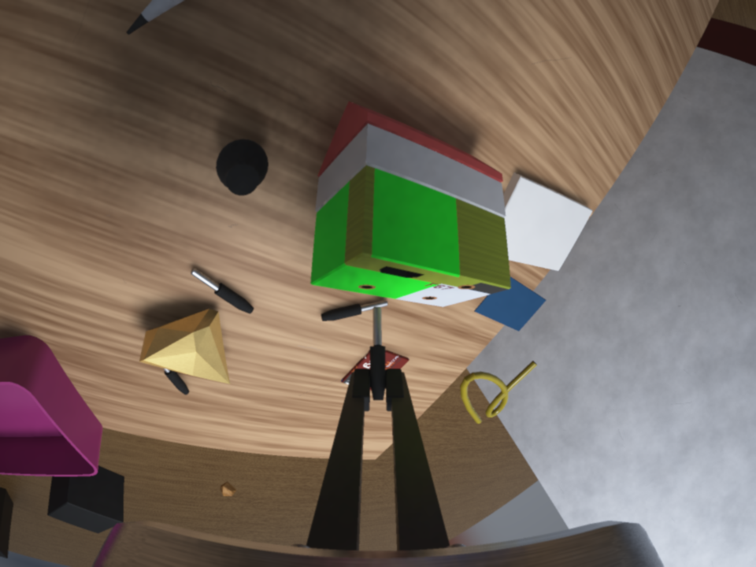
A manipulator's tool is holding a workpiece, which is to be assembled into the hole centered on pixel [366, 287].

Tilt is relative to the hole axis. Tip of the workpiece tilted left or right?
Left
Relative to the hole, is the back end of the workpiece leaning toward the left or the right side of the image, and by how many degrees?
Toward the right side, 2.2 degrees
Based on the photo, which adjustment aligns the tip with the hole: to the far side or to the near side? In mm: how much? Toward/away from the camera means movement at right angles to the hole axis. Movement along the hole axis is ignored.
near side, 12.9 mm
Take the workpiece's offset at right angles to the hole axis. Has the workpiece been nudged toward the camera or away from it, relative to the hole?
Away from it
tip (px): [377, 307]
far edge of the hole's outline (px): [366, 288]
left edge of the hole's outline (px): [361, 286]
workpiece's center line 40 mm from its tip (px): [378, 394]
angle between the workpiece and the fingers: 55.8 degrees
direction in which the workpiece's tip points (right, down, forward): [-0.01, -0.97, 0.23]
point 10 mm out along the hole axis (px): [366, 309]
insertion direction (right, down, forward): [0.02, -0.96, 0.27]
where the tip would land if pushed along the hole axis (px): [377, 294]
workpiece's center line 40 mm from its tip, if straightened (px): [374, 395]
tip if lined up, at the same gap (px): [366, 300]
